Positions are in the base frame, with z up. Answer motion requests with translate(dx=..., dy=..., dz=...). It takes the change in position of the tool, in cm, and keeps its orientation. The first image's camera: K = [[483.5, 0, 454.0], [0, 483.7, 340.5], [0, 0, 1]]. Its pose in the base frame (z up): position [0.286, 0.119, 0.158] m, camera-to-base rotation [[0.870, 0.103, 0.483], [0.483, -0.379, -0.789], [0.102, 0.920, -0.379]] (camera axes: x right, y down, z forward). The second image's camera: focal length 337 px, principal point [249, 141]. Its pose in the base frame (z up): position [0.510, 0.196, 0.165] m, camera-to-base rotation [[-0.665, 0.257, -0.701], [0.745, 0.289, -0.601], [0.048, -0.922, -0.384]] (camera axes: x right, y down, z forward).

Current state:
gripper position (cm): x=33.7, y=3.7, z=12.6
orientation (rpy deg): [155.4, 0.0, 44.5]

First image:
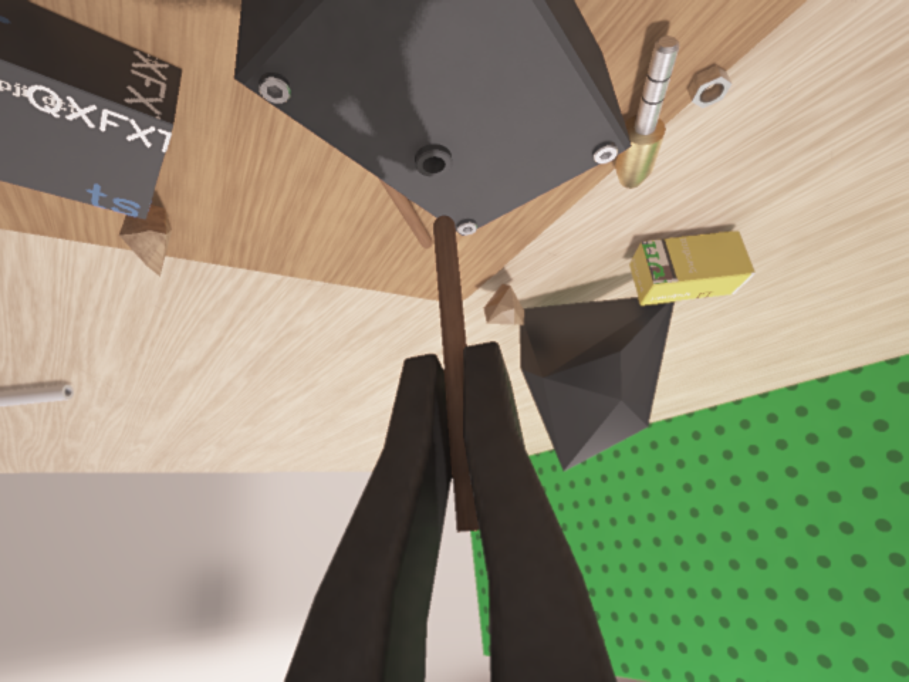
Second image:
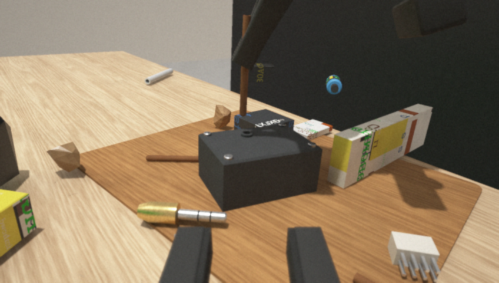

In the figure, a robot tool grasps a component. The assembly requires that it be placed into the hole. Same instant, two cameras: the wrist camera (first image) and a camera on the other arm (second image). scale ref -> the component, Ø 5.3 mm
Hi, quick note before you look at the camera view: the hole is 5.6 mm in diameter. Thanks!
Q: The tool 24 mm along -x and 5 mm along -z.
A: translate(dx=-2.4, dy=0.0, dz=-0.5)
